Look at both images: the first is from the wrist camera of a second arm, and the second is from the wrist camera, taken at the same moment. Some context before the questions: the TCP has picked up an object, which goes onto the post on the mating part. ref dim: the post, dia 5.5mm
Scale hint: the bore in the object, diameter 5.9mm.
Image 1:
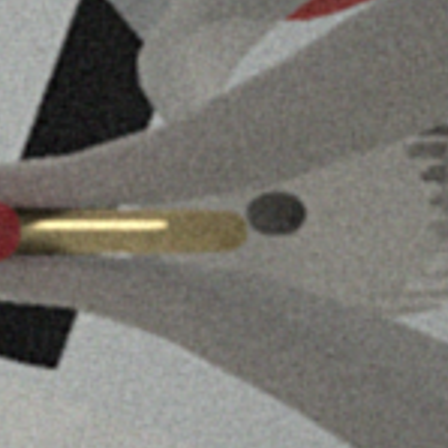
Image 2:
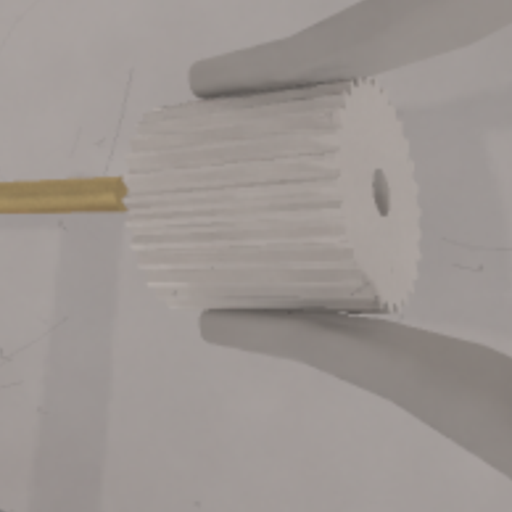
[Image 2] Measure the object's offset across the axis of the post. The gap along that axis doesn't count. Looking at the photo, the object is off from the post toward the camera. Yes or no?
Yes
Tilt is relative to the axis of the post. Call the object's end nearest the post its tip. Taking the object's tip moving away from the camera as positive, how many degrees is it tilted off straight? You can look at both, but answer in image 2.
2°
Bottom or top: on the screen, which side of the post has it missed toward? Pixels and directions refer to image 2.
bottom
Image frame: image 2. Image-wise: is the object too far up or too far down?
Too far down
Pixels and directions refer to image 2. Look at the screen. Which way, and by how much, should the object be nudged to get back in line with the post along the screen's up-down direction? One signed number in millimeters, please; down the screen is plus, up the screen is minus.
-2 mm
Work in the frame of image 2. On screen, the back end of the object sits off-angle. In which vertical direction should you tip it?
Down
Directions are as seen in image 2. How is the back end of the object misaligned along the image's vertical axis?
Tilted up
